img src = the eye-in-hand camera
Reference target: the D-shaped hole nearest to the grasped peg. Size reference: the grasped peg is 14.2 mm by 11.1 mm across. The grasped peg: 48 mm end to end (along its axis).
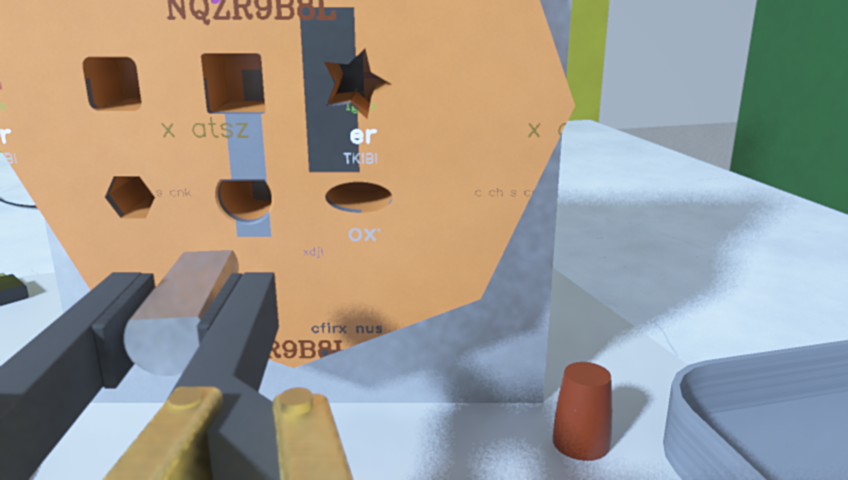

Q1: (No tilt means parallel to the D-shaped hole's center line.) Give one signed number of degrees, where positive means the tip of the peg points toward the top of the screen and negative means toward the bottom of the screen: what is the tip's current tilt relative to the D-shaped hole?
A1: -7

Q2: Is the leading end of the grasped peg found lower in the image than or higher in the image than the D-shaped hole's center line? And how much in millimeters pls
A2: 6.1 mm lower

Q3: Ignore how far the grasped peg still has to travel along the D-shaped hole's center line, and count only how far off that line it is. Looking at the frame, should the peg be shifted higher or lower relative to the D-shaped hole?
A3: Higher

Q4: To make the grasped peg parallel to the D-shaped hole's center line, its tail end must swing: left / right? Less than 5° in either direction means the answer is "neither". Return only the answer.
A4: Left

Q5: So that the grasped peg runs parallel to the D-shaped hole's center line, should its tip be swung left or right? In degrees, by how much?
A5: 8° right
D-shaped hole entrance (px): (244, 197)
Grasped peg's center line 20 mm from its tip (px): (194, 291)
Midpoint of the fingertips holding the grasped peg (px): (196, 300)
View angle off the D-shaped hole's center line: 22°
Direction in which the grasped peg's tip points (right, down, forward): [-0.14, -0.23, 0.96]
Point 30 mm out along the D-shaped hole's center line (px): (215, 231)
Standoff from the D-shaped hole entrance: 38.2 mm
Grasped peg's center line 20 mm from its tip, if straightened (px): (182, 302)
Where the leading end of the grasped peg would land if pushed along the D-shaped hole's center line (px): (246, 216)
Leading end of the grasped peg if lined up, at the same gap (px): (205, 243)
